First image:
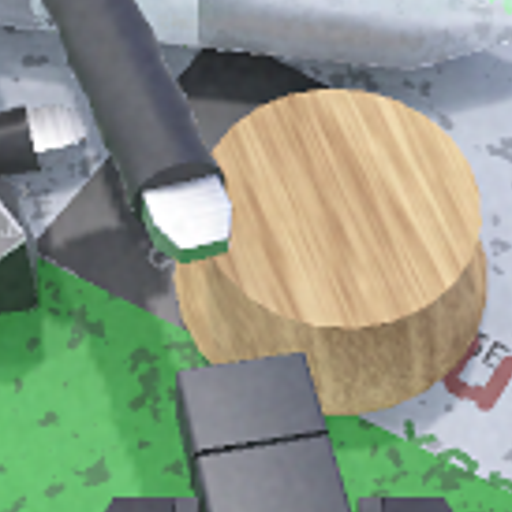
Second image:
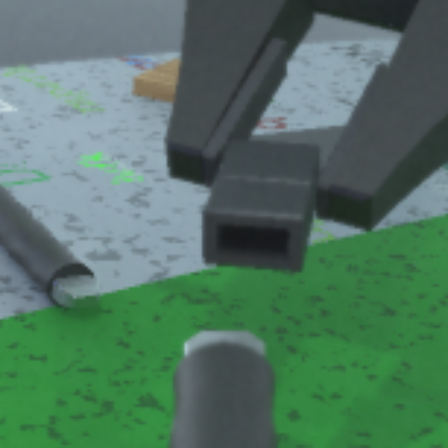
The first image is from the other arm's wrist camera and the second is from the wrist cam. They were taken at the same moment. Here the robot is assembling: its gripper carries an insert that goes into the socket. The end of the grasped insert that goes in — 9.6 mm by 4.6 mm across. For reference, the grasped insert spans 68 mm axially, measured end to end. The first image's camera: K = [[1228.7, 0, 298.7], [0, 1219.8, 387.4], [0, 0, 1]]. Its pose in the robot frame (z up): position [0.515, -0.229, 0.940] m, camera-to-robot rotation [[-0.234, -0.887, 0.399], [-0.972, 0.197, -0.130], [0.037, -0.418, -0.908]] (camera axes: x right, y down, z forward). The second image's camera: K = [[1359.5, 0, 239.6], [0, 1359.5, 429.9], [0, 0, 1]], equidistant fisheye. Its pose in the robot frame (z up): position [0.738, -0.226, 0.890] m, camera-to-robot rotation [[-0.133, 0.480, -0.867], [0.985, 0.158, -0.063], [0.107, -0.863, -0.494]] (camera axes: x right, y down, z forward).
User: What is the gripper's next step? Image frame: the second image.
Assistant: Tilt the insert's tail end 8° to the left, pivoting on its tip. Move the insert 2.9 mm toward the viewer. Then guide it straight in.
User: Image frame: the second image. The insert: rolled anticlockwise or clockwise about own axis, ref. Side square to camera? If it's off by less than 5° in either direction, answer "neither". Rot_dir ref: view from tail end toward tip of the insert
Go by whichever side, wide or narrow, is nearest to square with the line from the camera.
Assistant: neither
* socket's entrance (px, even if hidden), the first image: (238, 381)
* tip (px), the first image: (205, 251)
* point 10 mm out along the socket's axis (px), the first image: (219, 307)
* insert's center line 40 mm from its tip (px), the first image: (102, 29)
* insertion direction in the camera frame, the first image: [0.24, 0.82, -0.51]
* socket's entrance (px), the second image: (252, 241)
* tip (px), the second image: (225, 340)
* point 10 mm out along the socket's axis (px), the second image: (241, 278)
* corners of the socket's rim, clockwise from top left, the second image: (216, 223), (289, 228), (288, 260), (216, 254)
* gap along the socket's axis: 20.4 mm
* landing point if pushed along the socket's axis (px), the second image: (248, 259)
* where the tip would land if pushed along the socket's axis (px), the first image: (242, 395)
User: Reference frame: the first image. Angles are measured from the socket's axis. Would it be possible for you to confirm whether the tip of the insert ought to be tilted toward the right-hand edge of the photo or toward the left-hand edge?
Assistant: It ought to be tilted toward the left-hand edge.
